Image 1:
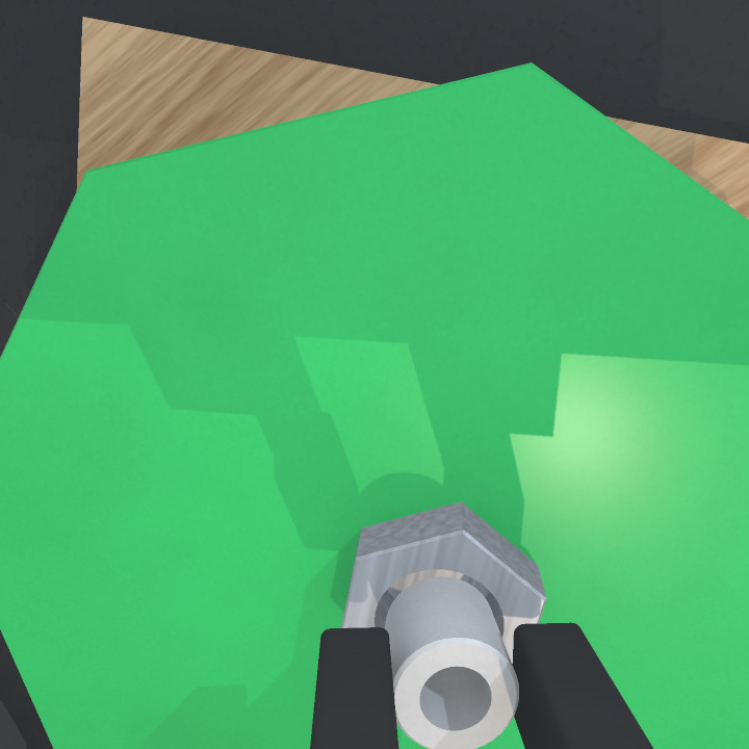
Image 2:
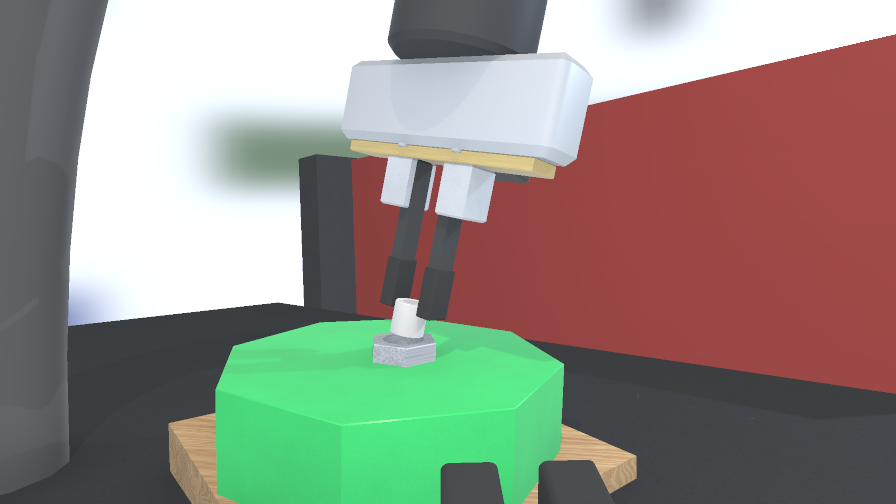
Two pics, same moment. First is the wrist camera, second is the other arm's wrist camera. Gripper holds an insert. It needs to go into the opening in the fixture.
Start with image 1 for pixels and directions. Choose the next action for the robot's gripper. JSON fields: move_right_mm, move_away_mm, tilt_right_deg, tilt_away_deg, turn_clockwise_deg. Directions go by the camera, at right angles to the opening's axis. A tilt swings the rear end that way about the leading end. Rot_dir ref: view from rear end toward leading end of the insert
{"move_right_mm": -0.1, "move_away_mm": 1.9, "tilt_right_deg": -7, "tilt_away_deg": 7, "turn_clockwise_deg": 0}
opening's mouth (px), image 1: (438, 625)
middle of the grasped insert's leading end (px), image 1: (439, 626)
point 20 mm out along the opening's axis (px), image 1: (439, 733)
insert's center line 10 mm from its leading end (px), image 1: (449, 669)
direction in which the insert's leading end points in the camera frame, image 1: [-0.03, -0.18, 0.98]
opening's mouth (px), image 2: (403, 338)
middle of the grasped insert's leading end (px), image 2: (406, 332)
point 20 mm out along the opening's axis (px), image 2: (404, 298)
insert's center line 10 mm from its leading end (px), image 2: (410, 313)
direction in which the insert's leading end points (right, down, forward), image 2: [-0.19, 0.98, 0.07]
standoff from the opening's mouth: 2.7 mm
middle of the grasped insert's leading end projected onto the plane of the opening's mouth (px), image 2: (406, 338)
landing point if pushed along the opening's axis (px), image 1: (439, 614)
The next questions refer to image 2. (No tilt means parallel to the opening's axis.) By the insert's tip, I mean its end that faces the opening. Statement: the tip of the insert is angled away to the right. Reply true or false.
false
